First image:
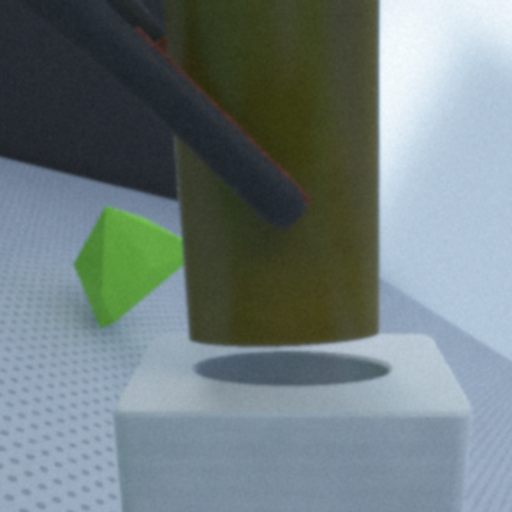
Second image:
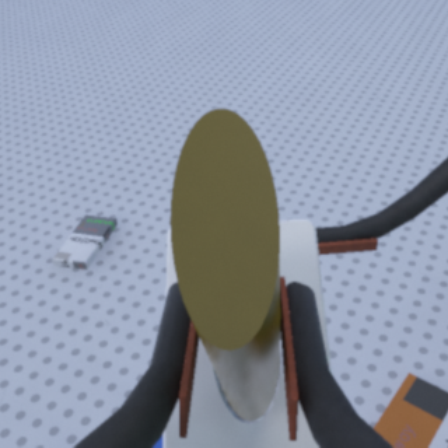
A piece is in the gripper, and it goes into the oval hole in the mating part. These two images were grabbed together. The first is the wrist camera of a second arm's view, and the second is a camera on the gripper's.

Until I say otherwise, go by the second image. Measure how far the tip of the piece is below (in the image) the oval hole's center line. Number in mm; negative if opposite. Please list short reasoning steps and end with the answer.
Tip at (246, 336), oval hole at (246, 336)
Gap along the axis ≈ 4.1 mm
Pushed straight in, it lands at (246, 343)
Its miss has a component of 6.6 px down in the image
Scale that way ≈ 6.84 px/mm
Offset = 6.6 / 6.84 = 1.0 mm
Answer: 1.0
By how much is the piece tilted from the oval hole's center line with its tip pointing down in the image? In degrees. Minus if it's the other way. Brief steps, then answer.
Tip at (246, 336)
30 mm back along its center line: (234, 272)
If it were straight, that would be at (250, 263)
The difference has a component of 8.9 px down in the image
At about 9.01 px/mm, that's 8.9 / 9.01 = 1.0 mm
Its rear end leans asin(1.0 / 30) = 2° that way, so its tip points up in the image
Answer: -2
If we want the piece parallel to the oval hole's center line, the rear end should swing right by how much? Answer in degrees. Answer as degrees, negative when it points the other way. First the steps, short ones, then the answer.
Tip at (246, 336)
30 mm back along its center line: (234, 272)
If it were straight, that would be at (250, 263)
The difference has a component of 15.9 px left
At about 9.26 px/mm, that's 15.9 / 9.26 = 1.7 mm
Its rear end leans asin(1.7 / 30) = 3° that way, so its tip points right
Answer: 3
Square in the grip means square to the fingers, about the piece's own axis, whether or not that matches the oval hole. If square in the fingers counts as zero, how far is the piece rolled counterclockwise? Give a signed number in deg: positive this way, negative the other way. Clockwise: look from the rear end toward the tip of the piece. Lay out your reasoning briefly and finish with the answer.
Across its tip, its midline runs from (214, 338) to (279, 333)
Square in the fingers, that would run from (214, 335) to (279, 336)
So it's rolled about 5° counterclockwise
Answer: 5
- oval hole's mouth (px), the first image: (292, 367)
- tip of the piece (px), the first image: (284, 334)
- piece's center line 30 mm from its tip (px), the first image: (274, 62)
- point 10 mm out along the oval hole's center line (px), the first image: (292, 286)
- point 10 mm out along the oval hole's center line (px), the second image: (247, 317)
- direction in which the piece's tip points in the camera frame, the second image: [0.05, 0.53, 0.84]
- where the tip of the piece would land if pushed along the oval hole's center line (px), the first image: (284, 367)
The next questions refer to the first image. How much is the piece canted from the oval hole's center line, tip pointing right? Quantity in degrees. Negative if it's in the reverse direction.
2
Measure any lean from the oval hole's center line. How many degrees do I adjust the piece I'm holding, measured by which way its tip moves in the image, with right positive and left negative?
-2°
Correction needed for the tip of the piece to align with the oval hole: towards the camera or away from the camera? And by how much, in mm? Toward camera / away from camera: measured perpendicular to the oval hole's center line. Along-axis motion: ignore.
towards, 0.1 mm
